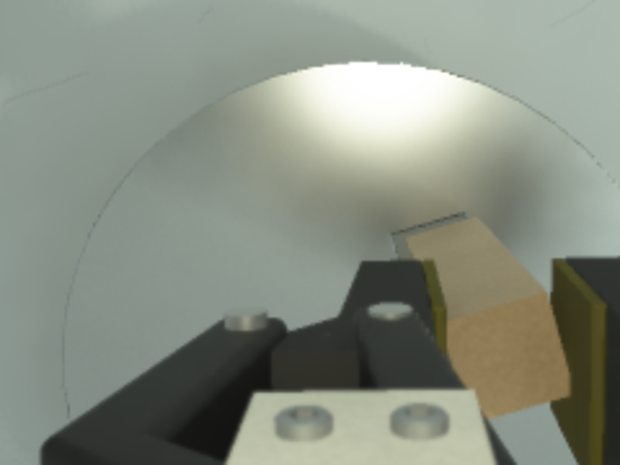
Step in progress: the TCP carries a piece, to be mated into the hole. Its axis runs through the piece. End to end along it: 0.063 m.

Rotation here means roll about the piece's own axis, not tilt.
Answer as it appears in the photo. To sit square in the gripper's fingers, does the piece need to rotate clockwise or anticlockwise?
clockwise

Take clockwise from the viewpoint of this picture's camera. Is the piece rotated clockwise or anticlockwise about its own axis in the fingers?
anticlockwise

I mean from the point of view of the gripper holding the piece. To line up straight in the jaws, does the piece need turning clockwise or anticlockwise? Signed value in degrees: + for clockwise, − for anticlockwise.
15.1
